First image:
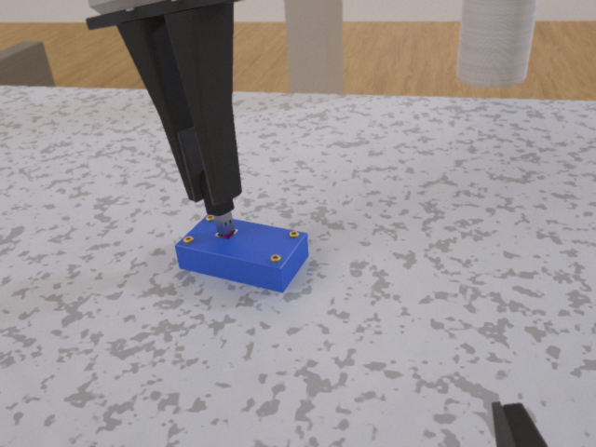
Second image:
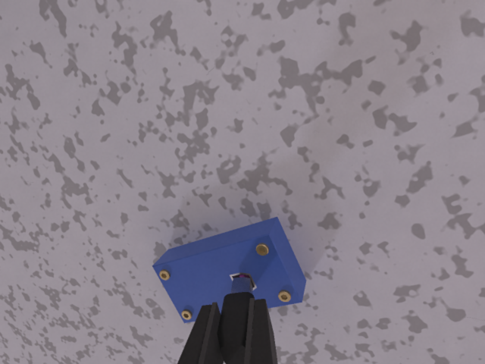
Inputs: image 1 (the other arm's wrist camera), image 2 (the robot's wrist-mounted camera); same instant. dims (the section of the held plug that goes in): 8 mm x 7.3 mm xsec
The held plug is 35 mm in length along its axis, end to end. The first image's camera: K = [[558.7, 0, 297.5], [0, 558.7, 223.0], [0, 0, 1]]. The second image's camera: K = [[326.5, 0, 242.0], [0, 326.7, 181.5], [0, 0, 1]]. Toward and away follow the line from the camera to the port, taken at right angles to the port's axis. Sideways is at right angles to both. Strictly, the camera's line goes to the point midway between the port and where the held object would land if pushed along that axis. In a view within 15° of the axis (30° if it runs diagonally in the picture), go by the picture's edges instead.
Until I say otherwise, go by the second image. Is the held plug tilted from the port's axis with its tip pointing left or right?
Left
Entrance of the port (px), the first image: (226, 233)
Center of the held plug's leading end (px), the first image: (225, 231)
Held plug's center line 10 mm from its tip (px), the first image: (221, 214)
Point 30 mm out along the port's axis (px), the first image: (219, 185)
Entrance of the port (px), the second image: (243, 282)
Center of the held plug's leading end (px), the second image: (243, 284)
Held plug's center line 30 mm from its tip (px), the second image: (236, 341)
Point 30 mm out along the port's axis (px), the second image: (219, 334)
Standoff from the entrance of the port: 1 mm
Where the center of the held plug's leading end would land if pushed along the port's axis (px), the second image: (244, 282)
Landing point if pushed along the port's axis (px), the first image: (225, 233)

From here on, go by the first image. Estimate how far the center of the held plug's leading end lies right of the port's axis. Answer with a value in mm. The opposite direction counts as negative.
0
